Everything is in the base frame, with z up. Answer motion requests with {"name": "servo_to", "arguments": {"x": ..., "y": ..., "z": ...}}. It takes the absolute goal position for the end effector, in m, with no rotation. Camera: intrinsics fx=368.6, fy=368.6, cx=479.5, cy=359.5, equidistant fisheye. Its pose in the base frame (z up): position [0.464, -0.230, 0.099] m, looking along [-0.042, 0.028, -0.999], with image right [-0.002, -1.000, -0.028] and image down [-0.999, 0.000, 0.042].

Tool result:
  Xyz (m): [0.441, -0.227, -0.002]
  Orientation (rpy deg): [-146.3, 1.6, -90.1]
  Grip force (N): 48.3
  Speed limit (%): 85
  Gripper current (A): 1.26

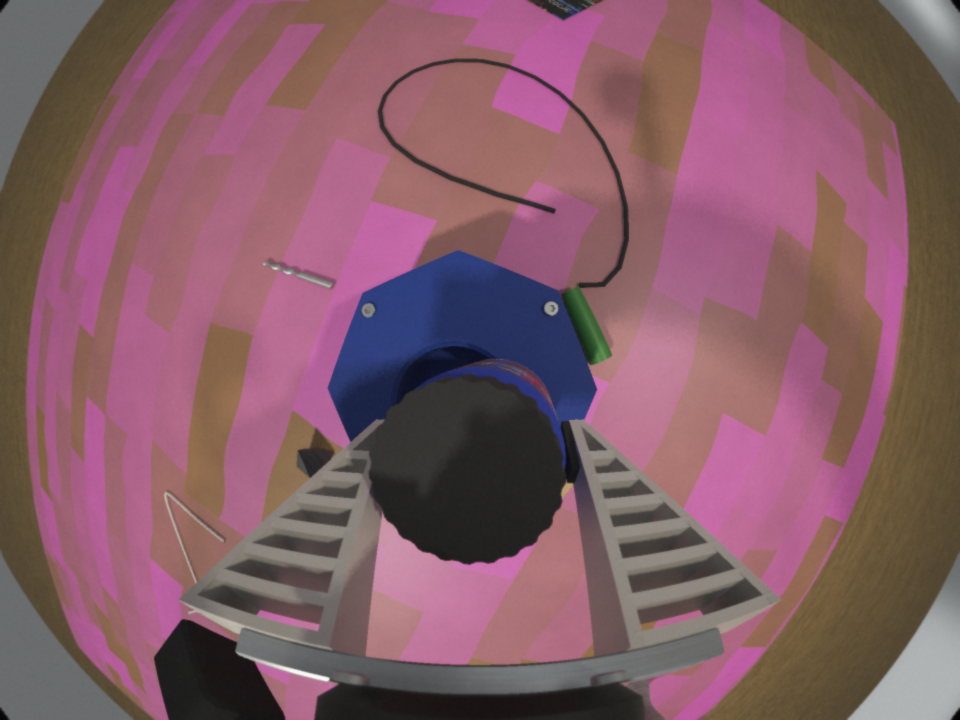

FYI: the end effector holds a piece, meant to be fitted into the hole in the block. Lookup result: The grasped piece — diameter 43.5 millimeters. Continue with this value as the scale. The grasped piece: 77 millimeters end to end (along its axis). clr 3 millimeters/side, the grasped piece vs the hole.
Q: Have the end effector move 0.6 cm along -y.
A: {"name": "servo_to", "arguments": {"x": 0.441, "y": -0.233, "z": -0.002}}
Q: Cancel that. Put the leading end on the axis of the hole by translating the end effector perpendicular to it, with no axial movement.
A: {"name": "servo_to", "arguments": {"x": 0.443, "y": -0.208, "z": -0.002}}
